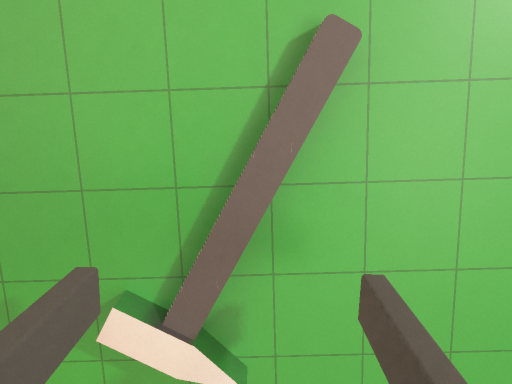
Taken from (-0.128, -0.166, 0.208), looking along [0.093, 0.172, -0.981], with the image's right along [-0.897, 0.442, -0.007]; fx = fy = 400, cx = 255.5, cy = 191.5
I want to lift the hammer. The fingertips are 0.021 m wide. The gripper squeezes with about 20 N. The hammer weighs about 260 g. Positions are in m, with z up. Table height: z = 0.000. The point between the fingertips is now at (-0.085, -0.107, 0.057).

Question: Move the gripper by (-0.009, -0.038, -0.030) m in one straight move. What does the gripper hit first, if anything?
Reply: Nothing
